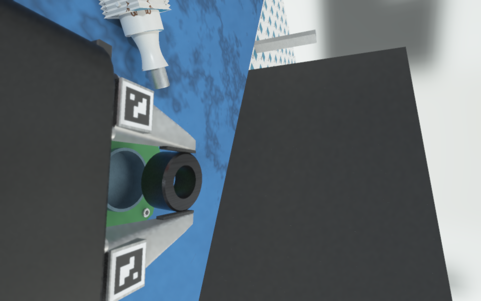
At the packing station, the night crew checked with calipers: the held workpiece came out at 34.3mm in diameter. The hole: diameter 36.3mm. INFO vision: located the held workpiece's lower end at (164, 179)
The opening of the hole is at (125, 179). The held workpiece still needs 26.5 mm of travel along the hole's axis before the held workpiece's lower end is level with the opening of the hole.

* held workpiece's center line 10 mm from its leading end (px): (176, 181)
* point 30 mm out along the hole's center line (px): (164, 180)
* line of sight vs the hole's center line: 43.6°
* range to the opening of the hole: 17.7 cm
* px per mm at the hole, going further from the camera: 1.3
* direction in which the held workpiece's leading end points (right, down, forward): [-0.88, -0.02, 0.47]
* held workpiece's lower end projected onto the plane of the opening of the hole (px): (130, 178)

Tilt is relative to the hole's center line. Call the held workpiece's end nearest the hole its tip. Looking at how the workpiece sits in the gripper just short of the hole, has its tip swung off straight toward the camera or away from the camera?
Its tip has swung 5.2° away from the camera.

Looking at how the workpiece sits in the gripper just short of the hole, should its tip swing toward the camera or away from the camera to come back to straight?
Its tip should swing 5.2° toward the camera.

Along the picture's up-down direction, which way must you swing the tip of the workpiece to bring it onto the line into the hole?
Downward

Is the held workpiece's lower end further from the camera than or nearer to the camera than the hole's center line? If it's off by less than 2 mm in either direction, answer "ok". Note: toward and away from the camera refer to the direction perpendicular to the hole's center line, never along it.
further

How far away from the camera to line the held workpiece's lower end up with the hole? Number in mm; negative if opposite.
-4.0

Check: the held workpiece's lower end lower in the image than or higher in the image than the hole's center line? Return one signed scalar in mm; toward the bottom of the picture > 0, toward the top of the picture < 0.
-0.6
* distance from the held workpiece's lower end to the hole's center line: 4.1 mm
